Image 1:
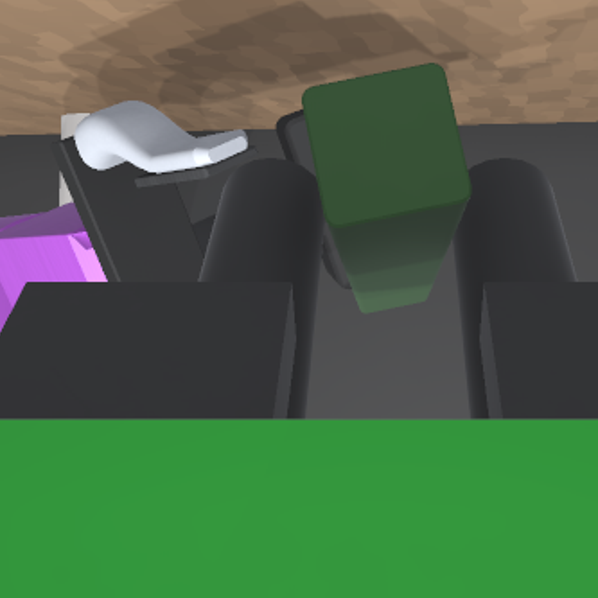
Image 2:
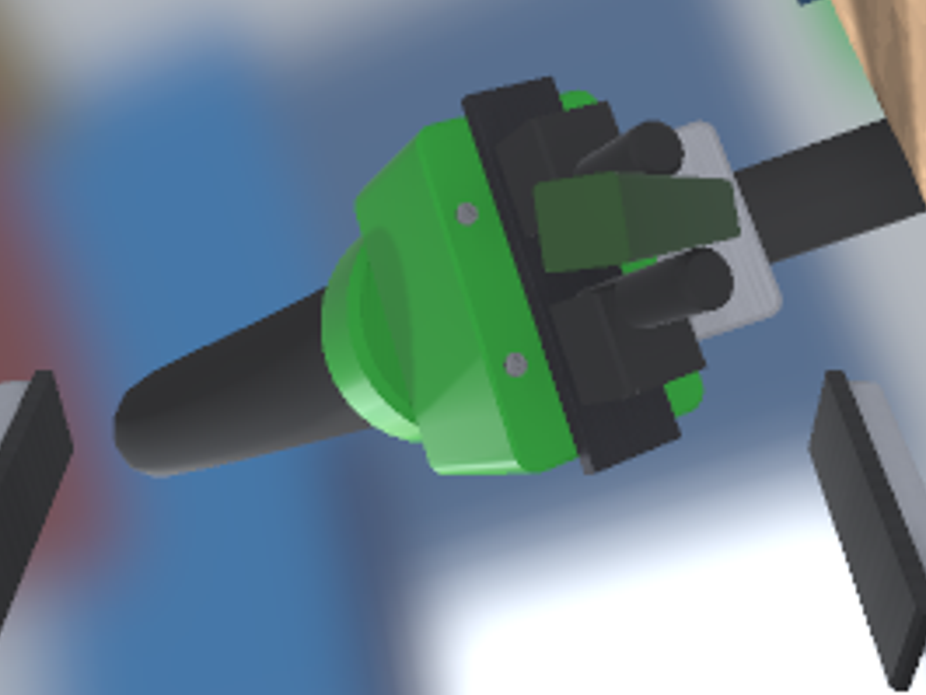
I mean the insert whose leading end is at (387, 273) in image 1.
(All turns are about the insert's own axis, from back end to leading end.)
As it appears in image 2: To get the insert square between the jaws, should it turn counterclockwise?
Yes
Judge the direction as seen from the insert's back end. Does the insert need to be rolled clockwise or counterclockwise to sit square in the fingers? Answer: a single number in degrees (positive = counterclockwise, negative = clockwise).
-11.7
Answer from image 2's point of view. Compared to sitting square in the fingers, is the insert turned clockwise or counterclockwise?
Clockwise
